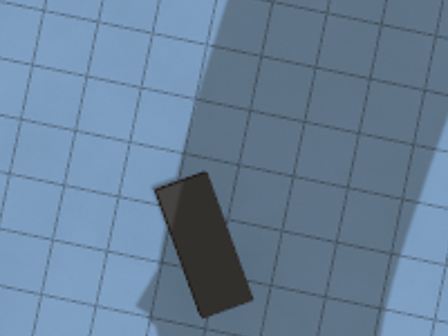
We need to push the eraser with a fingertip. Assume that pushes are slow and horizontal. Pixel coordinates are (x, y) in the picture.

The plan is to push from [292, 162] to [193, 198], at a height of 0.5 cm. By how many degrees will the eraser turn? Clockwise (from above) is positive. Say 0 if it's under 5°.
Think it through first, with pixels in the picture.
In the picture, it goes mostly left.
The center of mass is at [203, 244].
The push's line passes above the center of mass.
Pushing left, above the center of mass, turns it counterclockwise.
Answer: -26
